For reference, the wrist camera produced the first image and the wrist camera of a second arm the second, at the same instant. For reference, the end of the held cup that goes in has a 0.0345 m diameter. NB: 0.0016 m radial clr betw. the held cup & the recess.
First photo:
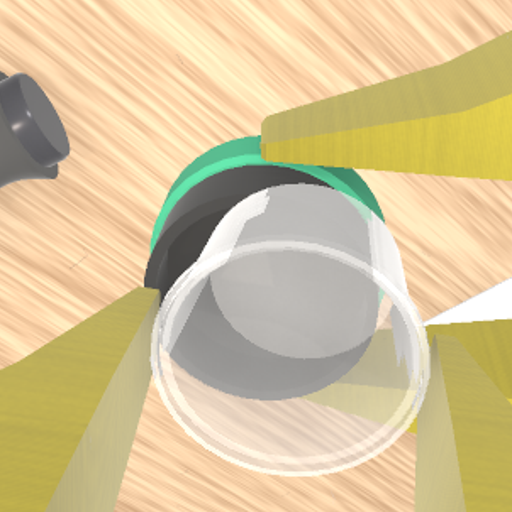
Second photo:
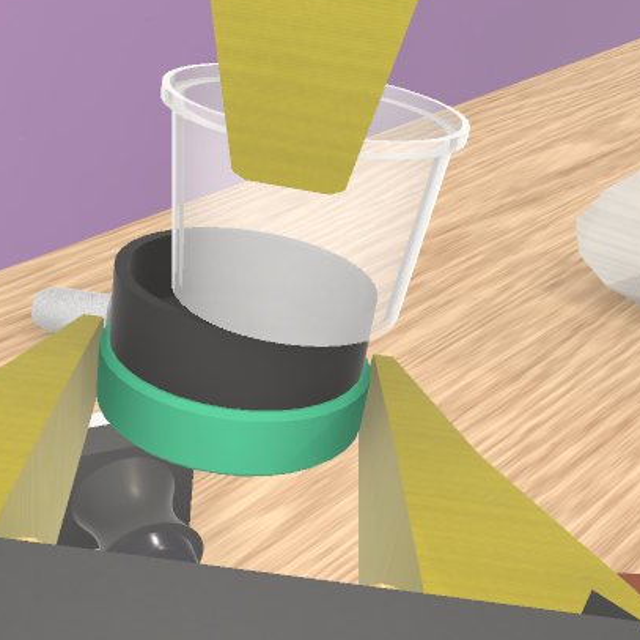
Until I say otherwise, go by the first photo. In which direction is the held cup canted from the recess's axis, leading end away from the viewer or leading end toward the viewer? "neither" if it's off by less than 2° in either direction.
neither
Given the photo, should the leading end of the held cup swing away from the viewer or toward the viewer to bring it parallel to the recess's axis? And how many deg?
0°
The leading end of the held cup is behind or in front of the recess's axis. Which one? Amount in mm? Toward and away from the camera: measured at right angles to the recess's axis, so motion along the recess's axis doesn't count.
in front, 7.3 mm
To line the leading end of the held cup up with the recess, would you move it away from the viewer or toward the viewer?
away
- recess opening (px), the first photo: (261, 303)
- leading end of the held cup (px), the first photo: (303, 276)
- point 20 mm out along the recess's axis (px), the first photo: (248, 364)
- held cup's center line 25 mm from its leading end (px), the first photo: (292, 352)
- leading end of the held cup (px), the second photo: (285, 294)
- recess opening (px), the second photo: (247, 274)
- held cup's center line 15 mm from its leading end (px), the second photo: (300, 198)
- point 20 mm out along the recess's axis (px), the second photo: (264, 149)
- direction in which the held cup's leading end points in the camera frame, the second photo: [-0.13, 0.87, 0.48]
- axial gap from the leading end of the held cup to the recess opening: 0.6 mm
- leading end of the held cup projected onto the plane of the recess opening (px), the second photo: (284, 298)
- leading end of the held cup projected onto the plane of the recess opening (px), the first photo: (304, 275)
